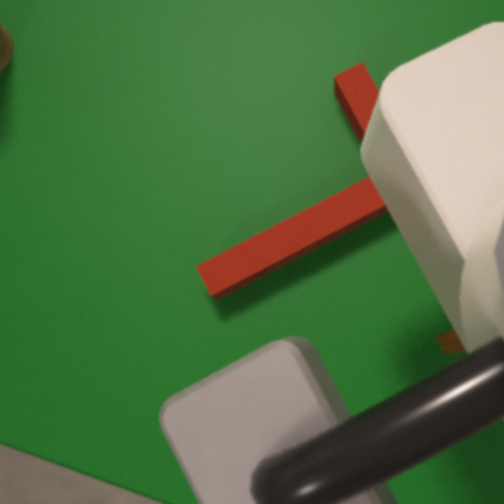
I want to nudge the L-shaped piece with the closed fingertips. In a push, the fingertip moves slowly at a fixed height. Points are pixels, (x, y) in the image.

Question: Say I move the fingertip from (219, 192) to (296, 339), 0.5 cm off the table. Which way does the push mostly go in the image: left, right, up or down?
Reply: down

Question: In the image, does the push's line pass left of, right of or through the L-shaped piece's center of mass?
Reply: Left of it

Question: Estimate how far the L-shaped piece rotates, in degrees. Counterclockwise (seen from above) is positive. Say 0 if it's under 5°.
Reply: 38
